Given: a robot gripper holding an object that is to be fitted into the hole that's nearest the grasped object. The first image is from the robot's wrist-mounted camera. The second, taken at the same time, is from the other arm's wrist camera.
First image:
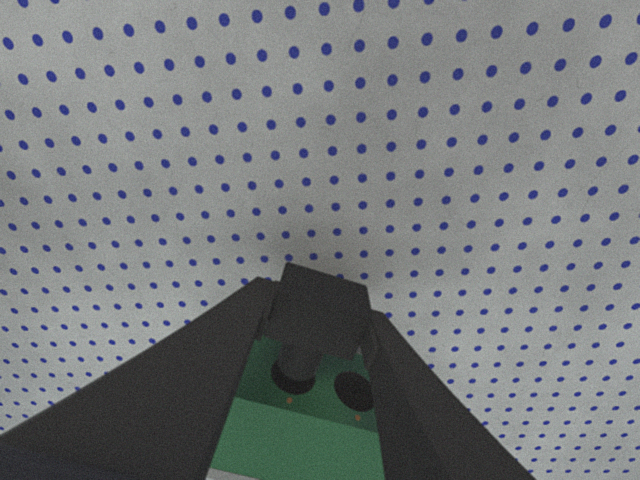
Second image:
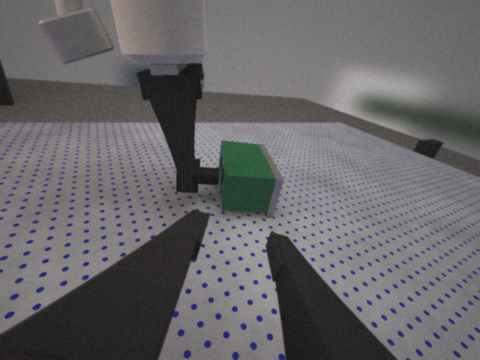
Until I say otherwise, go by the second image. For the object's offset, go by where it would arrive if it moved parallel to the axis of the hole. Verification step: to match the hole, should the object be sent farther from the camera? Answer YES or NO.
NO
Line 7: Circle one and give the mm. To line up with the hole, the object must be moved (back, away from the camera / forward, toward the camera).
Forward, toward the camera, 1.3 mm
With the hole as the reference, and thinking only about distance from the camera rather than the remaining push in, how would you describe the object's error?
Further from the camera than the target
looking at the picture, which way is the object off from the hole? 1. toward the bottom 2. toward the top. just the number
1
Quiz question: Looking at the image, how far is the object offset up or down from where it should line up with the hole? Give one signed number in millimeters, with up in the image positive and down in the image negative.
-1.8 mm
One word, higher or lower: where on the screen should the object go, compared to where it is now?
higher
